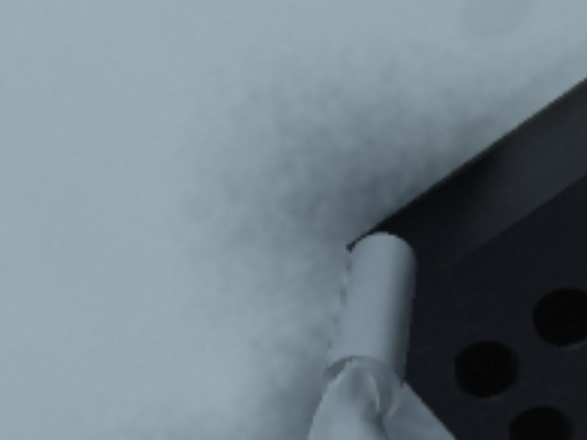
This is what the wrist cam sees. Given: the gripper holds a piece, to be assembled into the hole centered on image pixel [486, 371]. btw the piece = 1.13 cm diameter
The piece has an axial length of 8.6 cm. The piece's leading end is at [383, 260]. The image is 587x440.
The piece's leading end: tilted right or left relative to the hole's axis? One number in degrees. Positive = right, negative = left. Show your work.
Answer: Leading end at [383, 260]
30 mm back along its center line: [366, 360]
If it were straight, that would be at [395, 357]
The difference has a component of 29.4 px left
At about 6.94 px/mm, that's 29.4 / 6.94 = 4.2 mm
Its tail end leans asin(4.2 / 30) = 8° that way, so its leading end points right
Answer: 8
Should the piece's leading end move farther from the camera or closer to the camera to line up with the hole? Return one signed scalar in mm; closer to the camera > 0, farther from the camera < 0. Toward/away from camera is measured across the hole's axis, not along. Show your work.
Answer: Leading end at [383, 260], hole at [486, 371]
Gap along the axis ≈ 10.7 mm
Pushed straight in, it lands at [380, 232]
Its miss has a component of 156.3 px closer to the camera
Scale that way ≈ 4.87 px/mm
Offset = 156.3 / 4.87 = 32.1 mm
Answer: -32.1
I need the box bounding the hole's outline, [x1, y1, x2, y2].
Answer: [454, 343, 518, 399]
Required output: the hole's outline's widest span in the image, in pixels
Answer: 65
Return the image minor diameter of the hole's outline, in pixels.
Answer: 55
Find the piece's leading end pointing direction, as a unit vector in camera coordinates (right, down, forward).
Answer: [0.13, -0.34, 0.93]
